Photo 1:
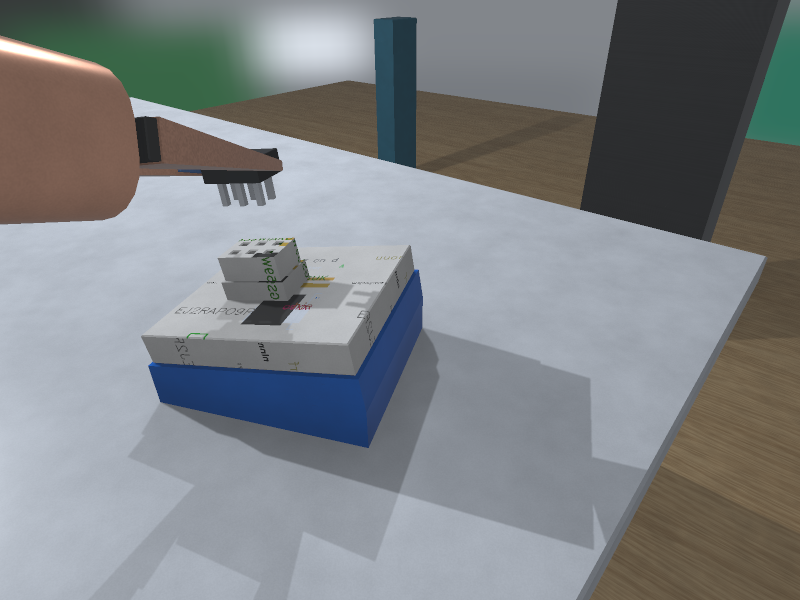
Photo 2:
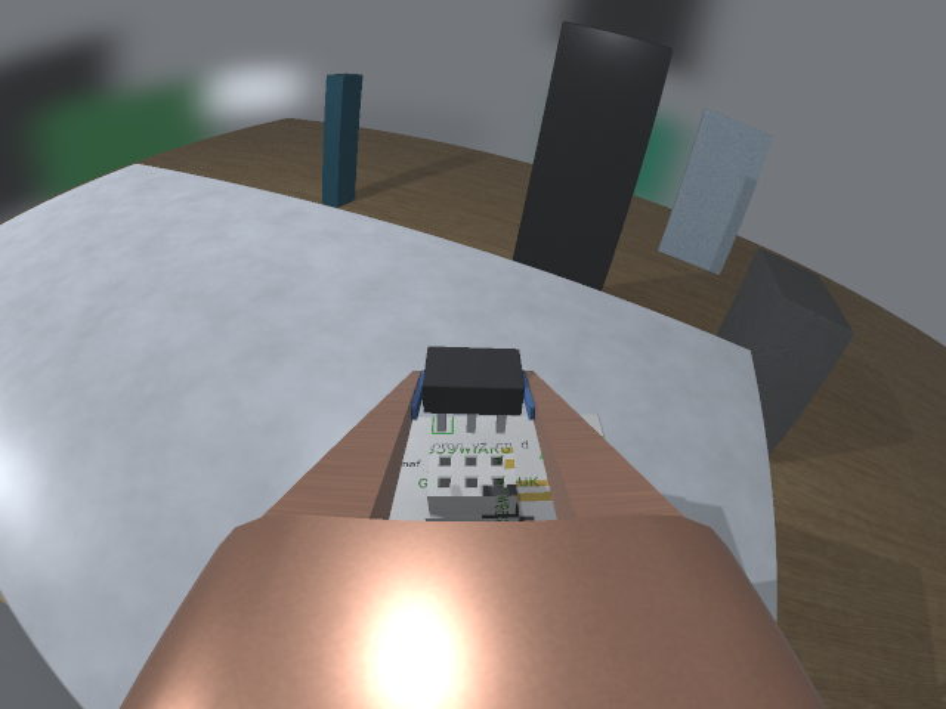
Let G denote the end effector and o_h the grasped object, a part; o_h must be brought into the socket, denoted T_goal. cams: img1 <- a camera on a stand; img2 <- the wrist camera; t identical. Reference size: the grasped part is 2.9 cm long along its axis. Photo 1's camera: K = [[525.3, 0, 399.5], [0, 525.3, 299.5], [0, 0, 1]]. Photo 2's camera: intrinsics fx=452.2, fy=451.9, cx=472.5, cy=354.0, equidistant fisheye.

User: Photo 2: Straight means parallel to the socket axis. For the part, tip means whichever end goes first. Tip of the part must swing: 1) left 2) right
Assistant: 2
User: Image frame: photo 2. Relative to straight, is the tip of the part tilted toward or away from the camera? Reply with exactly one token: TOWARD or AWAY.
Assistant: TOWARD
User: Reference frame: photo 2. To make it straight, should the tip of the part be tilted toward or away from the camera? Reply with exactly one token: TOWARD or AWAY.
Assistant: AWAY
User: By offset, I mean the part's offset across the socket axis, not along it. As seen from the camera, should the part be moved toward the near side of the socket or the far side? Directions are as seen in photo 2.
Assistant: near
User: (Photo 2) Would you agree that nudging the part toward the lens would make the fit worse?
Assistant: No
